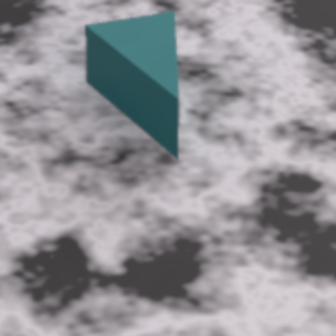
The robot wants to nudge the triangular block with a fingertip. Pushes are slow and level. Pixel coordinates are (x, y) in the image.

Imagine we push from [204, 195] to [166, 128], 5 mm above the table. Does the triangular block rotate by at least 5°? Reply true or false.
false

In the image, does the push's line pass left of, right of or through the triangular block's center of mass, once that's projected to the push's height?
Through it

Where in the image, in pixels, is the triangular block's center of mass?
[145, 73]

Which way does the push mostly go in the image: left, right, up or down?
up
